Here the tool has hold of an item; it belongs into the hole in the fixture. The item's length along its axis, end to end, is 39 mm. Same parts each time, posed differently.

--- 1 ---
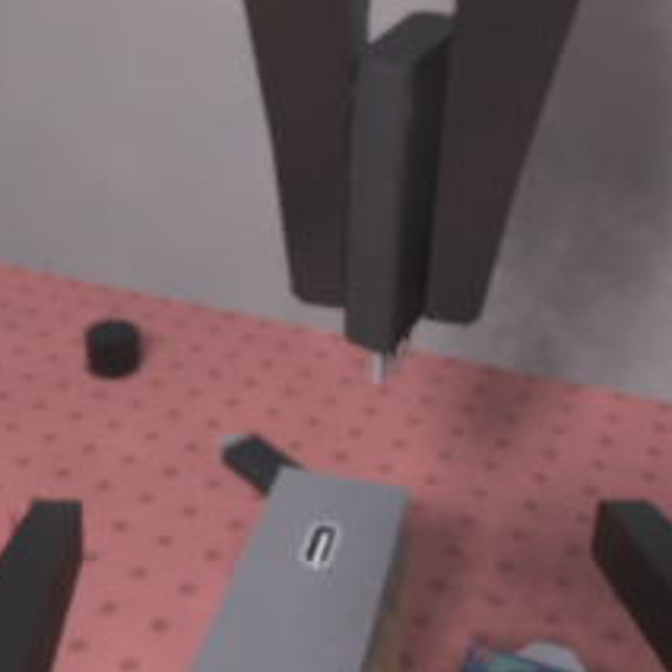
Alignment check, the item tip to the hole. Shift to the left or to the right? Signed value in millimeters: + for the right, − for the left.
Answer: -7
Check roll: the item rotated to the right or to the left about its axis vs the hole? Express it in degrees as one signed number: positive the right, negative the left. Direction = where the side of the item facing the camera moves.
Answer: -17
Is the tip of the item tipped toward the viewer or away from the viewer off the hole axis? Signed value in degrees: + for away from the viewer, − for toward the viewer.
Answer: +10
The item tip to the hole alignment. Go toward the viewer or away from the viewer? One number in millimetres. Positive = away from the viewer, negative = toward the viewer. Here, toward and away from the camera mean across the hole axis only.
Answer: +4
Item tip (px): [389, 364]
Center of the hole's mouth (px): [320, 544]

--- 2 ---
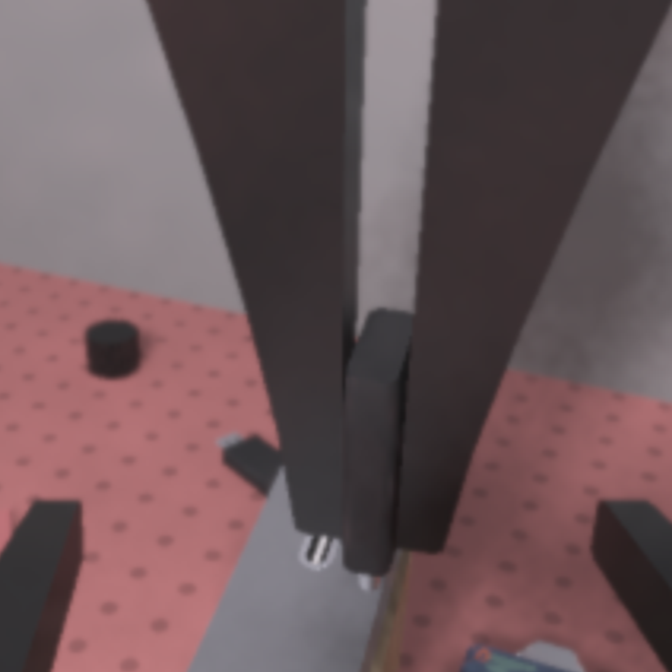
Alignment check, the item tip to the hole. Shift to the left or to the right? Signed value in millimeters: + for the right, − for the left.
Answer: -8
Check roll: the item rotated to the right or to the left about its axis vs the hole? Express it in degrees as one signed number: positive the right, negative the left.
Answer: -1
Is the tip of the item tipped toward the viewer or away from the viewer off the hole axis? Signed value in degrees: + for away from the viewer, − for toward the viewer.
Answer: +11
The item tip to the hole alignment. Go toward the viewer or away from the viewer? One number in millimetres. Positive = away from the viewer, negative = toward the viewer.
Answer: +5
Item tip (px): [374, 567]
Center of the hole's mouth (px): [320, 544]

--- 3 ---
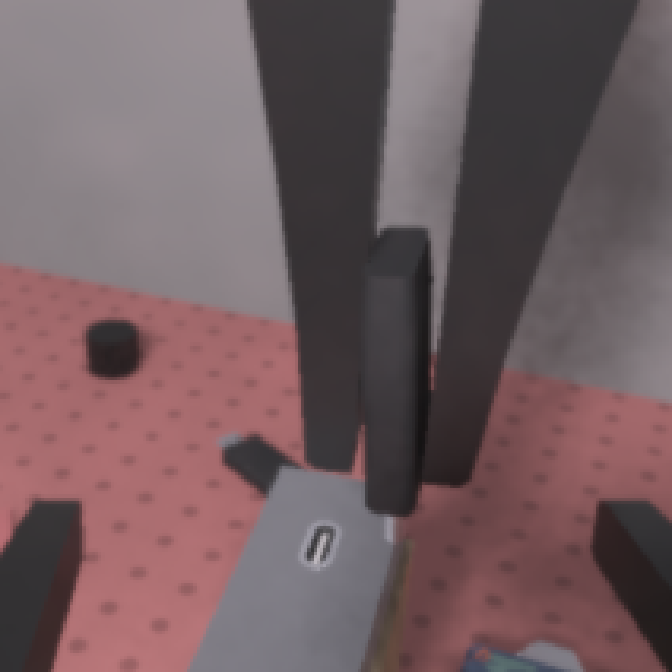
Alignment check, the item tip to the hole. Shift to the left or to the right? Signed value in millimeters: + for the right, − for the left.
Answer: -10
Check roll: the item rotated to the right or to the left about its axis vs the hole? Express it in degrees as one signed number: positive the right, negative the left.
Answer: -1
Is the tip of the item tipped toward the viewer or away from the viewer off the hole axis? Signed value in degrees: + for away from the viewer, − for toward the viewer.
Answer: +3
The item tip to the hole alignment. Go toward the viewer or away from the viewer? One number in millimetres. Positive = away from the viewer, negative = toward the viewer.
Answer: +5
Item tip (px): [398, 523]
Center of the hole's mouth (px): [320, 544]
